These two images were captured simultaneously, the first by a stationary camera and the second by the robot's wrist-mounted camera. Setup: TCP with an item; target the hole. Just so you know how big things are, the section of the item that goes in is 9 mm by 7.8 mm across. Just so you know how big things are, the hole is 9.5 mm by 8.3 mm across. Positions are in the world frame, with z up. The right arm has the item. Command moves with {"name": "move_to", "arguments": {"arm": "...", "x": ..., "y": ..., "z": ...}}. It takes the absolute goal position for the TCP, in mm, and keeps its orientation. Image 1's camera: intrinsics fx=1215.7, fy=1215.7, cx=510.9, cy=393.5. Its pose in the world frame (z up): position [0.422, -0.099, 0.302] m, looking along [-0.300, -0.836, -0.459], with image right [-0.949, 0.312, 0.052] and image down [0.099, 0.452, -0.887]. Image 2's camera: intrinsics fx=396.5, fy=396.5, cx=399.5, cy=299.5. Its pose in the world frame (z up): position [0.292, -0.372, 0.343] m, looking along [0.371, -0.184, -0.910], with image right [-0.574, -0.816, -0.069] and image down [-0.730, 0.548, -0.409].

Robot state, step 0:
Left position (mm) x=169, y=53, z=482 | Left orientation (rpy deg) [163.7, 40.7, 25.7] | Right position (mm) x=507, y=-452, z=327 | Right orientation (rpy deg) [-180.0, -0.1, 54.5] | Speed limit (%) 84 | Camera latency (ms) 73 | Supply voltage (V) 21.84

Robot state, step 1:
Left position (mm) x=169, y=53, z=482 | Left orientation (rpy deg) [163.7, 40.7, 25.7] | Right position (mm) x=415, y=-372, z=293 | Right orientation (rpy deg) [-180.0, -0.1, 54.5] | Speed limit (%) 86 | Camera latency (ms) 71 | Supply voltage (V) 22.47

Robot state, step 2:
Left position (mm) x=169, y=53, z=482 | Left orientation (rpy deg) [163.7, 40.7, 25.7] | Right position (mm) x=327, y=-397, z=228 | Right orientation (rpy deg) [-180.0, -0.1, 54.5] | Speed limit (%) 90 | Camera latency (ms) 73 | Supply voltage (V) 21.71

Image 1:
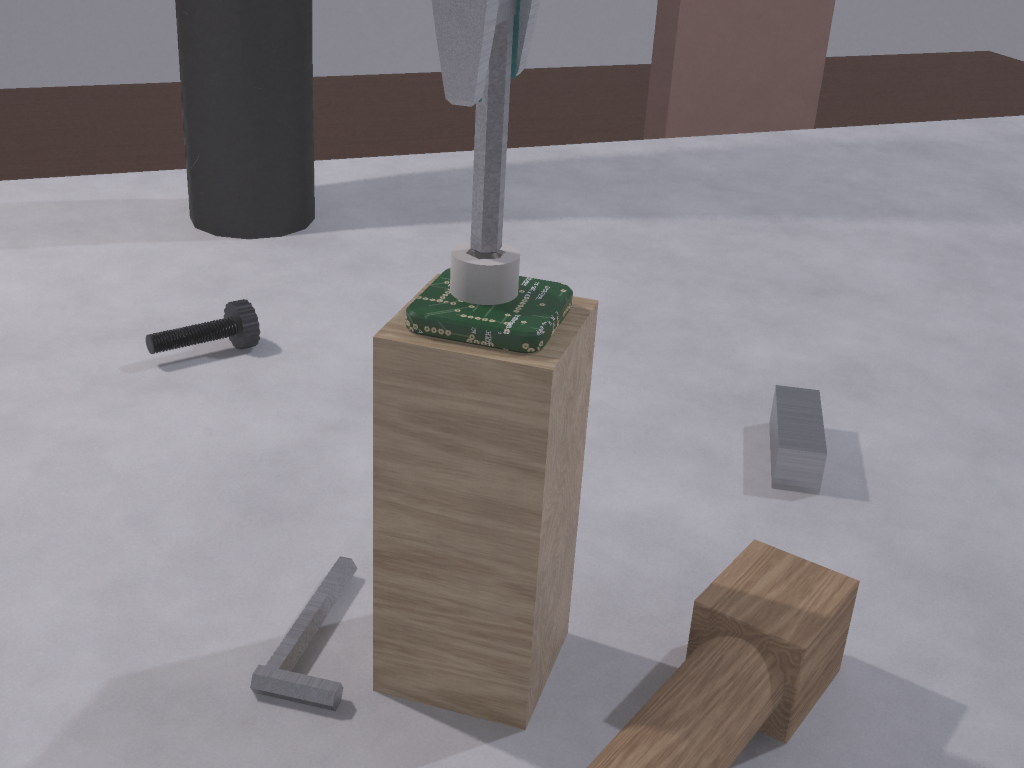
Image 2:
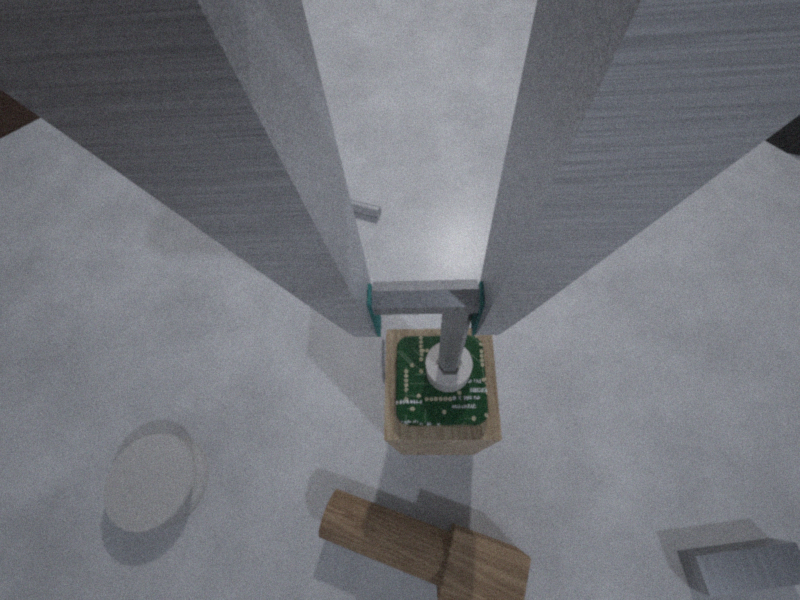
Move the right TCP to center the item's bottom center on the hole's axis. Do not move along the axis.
{"name": "move_to", "arguments": {"arm": "right", "x": 327, "y": -397, "z": 228}}

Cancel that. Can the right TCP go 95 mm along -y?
{"name": "move_to", "arguments": {"arm": "right", "x": 327, "y": -492, "z": 228}}
